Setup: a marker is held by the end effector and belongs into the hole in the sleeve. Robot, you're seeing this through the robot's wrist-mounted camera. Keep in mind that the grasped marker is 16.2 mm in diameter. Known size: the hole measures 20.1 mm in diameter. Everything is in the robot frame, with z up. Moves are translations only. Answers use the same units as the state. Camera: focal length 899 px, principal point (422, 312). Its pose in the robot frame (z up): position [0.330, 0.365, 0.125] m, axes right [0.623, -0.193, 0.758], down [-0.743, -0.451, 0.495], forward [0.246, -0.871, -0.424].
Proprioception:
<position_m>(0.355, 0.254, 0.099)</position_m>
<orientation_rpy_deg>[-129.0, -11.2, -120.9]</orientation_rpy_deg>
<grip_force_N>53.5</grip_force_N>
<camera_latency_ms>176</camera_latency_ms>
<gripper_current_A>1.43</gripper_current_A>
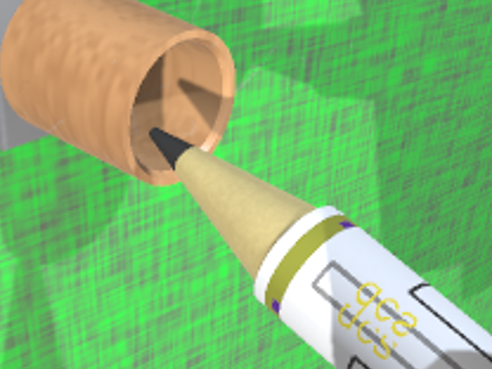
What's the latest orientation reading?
[-129.0, -11.2, -120.9]

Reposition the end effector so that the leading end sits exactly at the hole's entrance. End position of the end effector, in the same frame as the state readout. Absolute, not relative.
(0.361, 0.250, 0.096)

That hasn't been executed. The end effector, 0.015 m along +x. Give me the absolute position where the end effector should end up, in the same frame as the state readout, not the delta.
(0.370, 0.254, 0.099)
